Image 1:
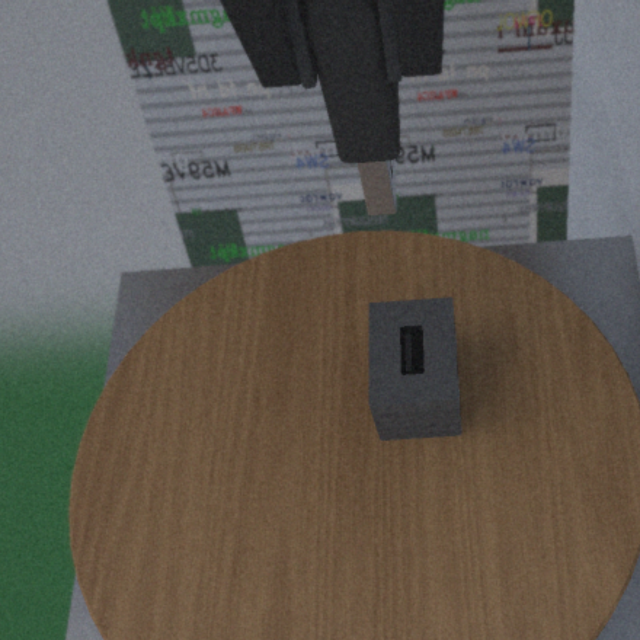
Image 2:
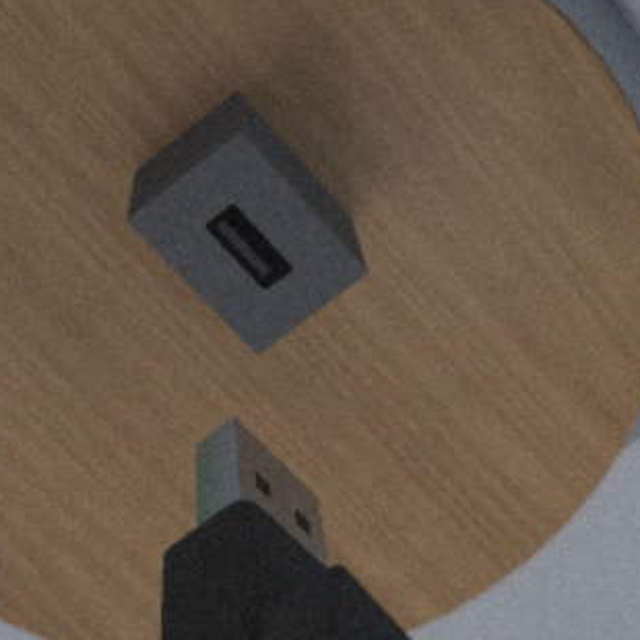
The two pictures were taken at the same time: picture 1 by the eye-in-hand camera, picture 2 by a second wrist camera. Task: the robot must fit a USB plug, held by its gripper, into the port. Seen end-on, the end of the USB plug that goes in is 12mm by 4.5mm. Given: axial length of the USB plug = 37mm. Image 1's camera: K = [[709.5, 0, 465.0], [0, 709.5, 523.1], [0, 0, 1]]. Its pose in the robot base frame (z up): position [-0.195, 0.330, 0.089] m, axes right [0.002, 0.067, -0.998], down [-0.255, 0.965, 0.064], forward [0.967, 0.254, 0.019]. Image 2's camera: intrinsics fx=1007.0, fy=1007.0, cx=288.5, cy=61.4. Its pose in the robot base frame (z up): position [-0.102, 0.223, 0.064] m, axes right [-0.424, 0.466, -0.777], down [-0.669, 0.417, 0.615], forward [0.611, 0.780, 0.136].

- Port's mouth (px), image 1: [412, 349]
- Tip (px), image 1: [382, 185]
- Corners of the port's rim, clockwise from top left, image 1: [399, 326], [422, 324], [424, 373], [401, 375]
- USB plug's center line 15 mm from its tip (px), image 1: [366, 103]
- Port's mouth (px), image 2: [249, 247]
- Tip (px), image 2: [257, 470]
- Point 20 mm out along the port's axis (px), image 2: [255, 333]
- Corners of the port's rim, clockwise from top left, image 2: [203, 225], [233, 202], [294, 268], [265, 291]
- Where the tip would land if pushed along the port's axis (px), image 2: [244, 241]
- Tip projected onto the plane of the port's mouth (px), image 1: [412, 345]
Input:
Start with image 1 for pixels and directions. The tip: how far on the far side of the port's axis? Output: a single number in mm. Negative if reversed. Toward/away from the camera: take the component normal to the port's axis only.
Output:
1.0
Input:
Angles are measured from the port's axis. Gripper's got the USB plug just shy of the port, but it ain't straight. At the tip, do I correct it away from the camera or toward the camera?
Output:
Toward
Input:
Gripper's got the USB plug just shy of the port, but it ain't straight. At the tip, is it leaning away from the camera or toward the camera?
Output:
Away
